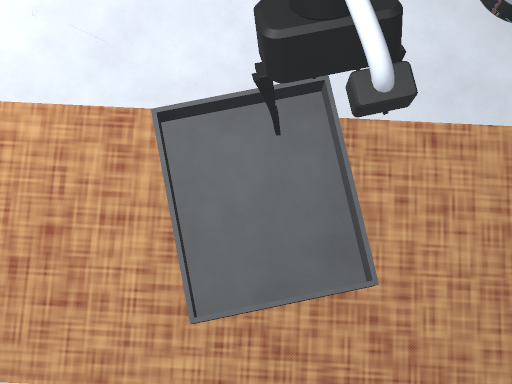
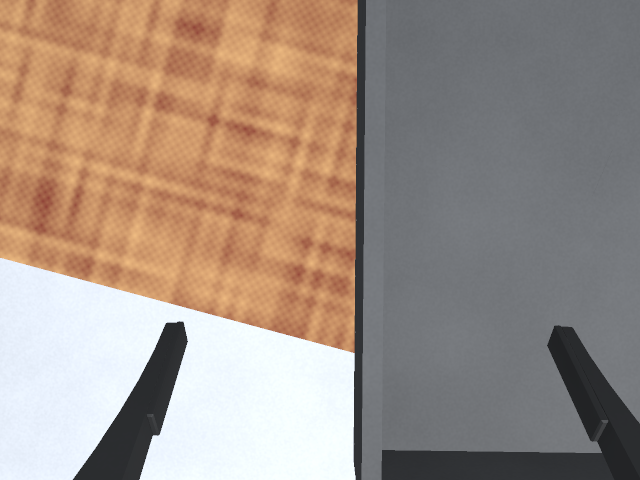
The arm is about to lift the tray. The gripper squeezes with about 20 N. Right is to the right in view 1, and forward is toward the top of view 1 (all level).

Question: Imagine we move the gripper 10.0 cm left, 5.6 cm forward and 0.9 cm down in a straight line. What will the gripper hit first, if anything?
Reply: The tray
